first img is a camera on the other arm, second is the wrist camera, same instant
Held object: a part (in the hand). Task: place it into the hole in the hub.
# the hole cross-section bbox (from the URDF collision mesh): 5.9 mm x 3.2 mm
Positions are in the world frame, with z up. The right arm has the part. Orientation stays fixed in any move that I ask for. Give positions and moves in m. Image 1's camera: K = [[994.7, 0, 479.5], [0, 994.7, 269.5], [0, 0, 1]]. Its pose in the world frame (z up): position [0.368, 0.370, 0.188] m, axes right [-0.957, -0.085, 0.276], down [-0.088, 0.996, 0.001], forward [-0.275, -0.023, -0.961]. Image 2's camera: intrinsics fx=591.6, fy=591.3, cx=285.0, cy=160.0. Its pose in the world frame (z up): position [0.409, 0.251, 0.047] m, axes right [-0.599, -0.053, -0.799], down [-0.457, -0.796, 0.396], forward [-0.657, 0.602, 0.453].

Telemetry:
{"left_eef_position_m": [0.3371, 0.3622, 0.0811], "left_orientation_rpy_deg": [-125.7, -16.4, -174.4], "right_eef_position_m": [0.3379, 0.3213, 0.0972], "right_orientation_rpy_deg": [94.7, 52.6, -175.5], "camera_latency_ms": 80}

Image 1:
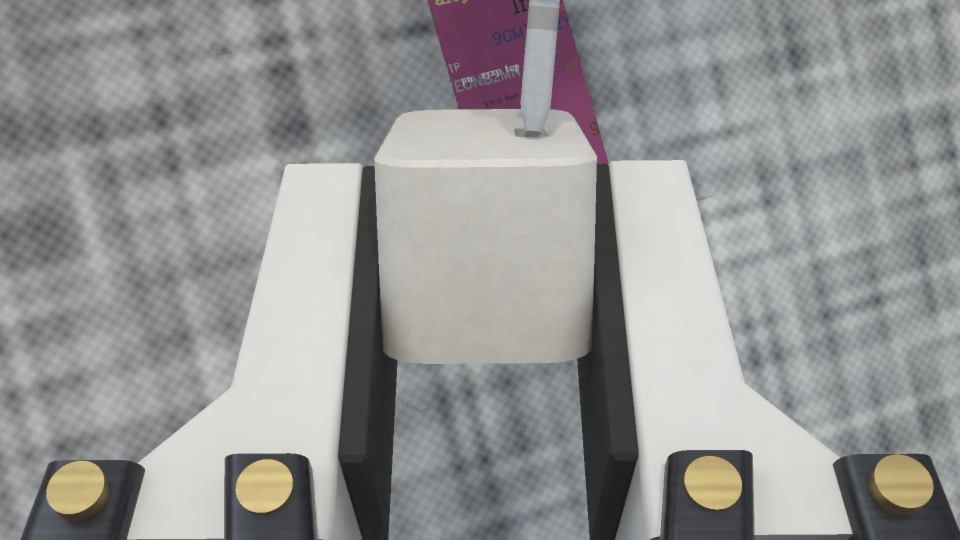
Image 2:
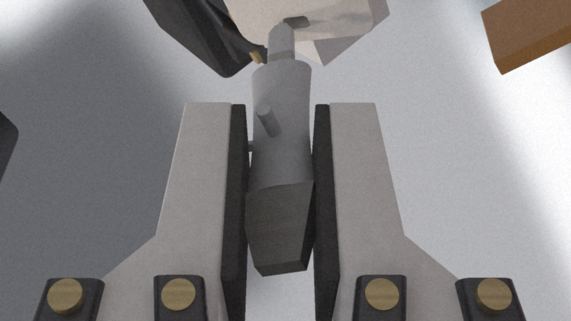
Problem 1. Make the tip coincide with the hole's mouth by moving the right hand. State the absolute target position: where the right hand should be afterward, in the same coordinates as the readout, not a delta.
[0.3370, 0.3207, 0.0937]
